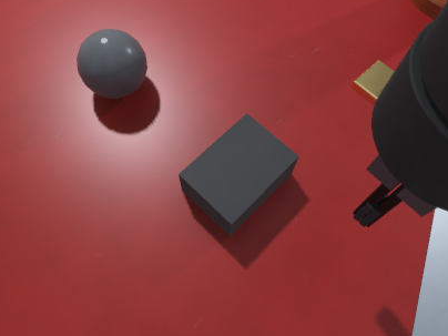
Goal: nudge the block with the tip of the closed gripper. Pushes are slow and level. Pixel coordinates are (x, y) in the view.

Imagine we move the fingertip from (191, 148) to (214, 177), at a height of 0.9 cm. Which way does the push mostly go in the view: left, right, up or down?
down

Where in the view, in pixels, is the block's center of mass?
(238, 173)

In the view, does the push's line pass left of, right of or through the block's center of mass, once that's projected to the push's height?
Left of it

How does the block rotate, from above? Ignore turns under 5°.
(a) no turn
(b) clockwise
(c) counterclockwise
c
